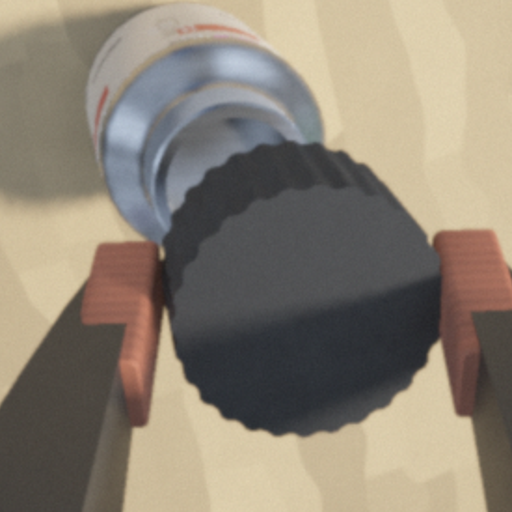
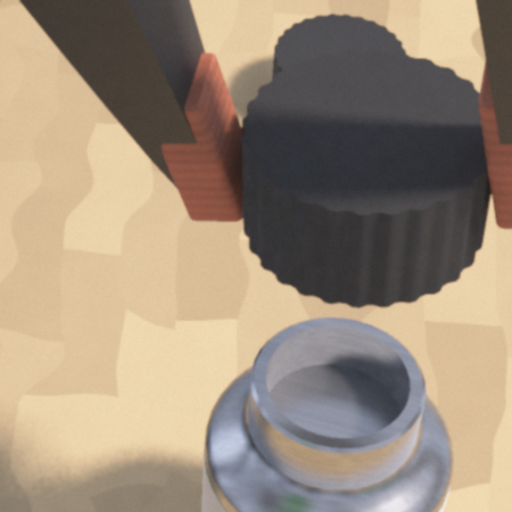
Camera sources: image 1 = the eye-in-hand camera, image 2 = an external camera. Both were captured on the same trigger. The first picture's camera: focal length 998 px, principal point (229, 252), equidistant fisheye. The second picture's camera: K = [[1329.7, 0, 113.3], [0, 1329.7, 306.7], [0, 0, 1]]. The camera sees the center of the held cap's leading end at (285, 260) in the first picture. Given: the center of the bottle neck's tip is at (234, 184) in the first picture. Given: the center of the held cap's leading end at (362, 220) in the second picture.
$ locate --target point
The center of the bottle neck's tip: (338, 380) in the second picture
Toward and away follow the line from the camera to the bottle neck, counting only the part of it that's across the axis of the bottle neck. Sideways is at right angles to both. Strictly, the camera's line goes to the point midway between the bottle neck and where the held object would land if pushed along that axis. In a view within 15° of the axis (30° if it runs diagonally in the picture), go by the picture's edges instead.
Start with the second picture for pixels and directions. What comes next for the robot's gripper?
Swing the held cap's rear end 3° right, pivoting on its leading end. Move the held cap 1 mm to the near side. Then slide it straight on.
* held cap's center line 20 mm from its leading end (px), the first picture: (312, 319)
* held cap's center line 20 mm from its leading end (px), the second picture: (369, 127)
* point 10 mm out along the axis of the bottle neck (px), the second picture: (343, 346)
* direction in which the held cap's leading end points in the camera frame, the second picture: [0.08, 0.67, 0.73]
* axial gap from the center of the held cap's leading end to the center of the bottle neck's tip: 41 mm
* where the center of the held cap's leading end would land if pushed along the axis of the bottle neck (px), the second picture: (339, 374)
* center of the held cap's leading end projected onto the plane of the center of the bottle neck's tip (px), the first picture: (234, 177)

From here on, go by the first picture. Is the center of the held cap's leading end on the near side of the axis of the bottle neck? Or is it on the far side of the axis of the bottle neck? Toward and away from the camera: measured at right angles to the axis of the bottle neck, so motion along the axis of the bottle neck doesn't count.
near side
